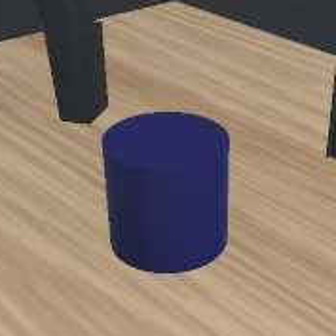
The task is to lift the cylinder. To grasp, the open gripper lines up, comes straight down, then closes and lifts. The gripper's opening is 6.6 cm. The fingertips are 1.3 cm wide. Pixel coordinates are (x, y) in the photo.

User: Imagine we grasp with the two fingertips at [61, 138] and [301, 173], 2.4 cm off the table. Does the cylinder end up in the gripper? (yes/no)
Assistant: yes
